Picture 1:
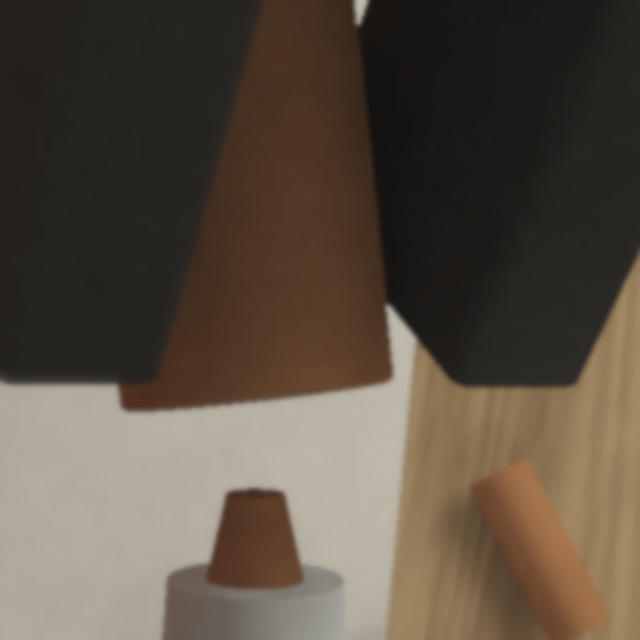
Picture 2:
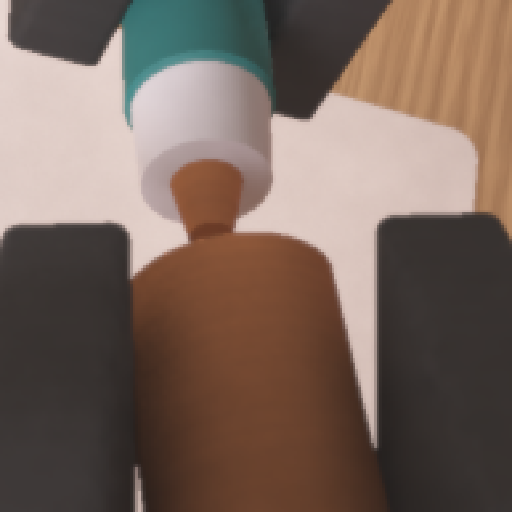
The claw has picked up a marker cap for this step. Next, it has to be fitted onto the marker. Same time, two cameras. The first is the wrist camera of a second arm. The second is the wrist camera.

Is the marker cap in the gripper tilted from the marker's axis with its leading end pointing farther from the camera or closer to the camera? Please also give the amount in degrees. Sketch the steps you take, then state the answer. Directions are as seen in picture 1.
If it were straight, the marker cap would be seen about 84° from end-on
It's seen about 88° from end-on
Its rear end leans 88 - 84 = 4° farther from the camera, so its leading end points closer to the camera
Answer: closer, 4°
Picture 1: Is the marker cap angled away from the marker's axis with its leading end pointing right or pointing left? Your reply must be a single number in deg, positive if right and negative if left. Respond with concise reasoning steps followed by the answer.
Leading end at (256, 396)
10 mm back along its center line: (238, 231)
If it were straight, that would be at (258, 229)
The difference has a component of 19.9 px left
At about 16.75 px/mm, that's 19.9 / 16.75 = 1.2 mm
Its rear end leans asin(1.2 / 10) = 7° that way, so its leading end points right
Answer: 7
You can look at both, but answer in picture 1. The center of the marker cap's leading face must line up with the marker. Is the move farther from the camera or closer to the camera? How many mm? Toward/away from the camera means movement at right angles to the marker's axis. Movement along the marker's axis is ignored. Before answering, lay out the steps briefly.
Picture 1: leading end at (256, 396), marker at (255, 492)
Picture 2: leading end at (226, 289), marker at (211, 236)
Let g be the gap along the axis, d the offset away from picture 1's camera, and s the offset to the right in picture 1
s ≈ 0.0 mm
In picture 1 it looks 5.9 mm out along the axis: 0.99 g + 0.17 d = 5.9
In picture 2 it looks 0.9 mm across the axis (right is positive): -0.5 d - 0.87 s = 0.9
Solving: g = 6.3 mm, d = -1.8 mm
Answer: farther, 1.8 mm
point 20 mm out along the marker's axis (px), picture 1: (257, 167)
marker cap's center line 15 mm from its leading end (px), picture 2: (260, 483)
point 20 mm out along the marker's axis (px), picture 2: (230, 470)
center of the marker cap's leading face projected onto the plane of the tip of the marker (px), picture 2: (220, 223)
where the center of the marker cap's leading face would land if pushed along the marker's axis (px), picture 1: (256, 497)
